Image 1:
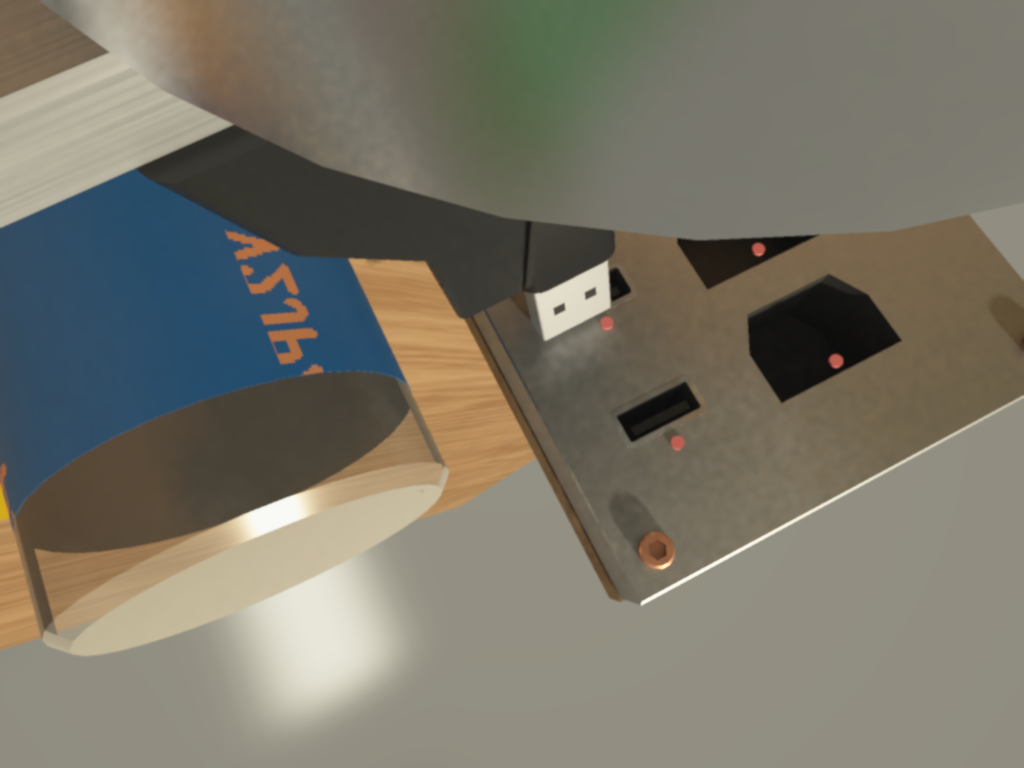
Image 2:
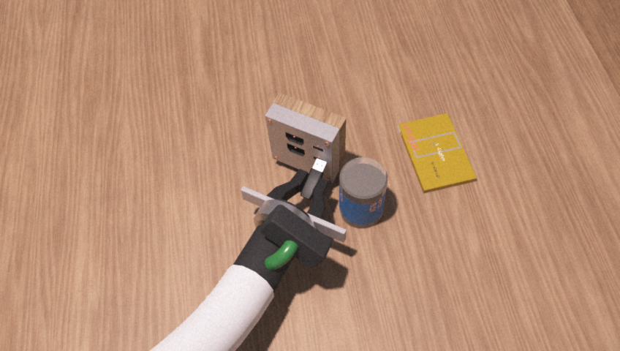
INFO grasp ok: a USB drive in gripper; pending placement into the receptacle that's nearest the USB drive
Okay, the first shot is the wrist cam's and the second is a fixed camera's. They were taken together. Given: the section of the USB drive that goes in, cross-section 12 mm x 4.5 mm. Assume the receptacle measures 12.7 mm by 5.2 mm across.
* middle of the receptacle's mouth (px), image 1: (590, 295)
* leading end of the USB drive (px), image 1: (571, 315)
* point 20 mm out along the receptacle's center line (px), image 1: (605, 230)
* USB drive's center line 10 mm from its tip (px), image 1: (564, 272)
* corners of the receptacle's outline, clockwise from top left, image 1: (547, 299), (616, 266), (632, 292), (562, 326)
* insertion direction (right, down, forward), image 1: [0.03, 0.28, 0.96]
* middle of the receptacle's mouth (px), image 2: (318, 159)
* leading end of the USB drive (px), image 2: (322, 160)
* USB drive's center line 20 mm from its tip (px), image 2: (314, 177)
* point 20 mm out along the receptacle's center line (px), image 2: (310, 173)
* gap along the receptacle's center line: 0.8 mm
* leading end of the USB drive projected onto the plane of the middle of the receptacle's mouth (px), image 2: (322, 160)
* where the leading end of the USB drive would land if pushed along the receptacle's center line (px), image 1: (570, 317)
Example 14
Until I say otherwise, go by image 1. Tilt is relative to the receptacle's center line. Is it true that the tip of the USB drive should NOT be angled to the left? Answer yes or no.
no
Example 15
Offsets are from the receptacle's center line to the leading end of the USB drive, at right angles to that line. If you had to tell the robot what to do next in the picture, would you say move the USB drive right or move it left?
I'd say move it right.
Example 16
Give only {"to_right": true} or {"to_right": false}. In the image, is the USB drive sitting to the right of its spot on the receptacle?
{"to_right": false}
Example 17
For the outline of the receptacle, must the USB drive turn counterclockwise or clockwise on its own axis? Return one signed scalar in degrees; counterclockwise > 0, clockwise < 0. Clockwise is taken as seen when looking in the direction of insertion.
-1.3
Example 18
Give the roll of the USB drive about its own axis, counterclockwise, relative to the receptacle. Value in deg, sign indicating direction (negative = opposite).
1.3
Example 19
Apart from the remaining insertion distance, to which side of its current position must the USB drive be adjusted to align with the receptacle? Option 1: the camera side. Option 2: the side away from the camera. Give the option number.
2
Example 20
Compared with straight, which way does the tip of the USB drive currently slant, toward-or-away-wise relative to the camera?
Toward the camera
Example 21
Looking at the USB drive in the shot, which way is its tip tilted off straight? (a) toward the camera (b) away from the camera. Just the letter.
a
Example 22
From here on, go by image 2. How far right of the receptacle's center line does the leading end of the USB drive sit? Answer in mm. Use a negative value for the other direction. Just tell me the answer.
3.8
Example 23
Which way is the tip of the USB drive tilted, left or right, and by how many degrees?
Left, 5.6 degrees
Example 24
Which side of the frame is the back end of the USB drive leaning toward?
Right
